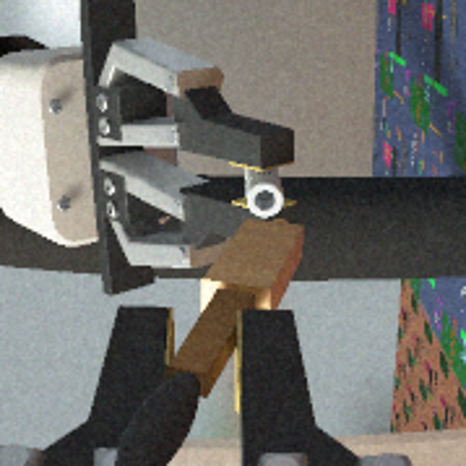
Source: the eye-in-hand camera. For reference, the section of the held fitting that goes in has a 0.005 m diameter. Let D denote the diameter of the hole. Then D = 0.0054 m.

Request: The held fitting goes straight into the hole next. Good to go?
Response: No. Swing the held fitting's rear end 15° right and 4° away from the camera, pivoting on its leading end. Shift the held fitting 2.6 mm left and 0.7 mm toward the camera. Then guide it straight in.
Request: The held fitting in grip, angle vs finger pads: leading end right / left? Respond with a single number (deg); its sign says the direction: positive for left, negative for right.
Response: -16
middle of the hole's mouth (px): [265, 200]
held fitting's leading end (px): [280, 227]
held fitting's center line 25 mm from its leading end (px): [255, 270]
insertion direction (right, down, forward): [-0.04, -0.25, 0.97]
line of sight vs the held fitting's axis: 24°
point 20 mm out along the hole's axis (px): [269, 230]
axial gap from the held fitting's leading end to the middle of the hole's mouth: 17.6 mm
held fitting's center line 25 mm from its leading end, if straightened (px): [287, 273]
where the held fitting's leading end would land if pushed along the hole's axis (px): [275, 201]
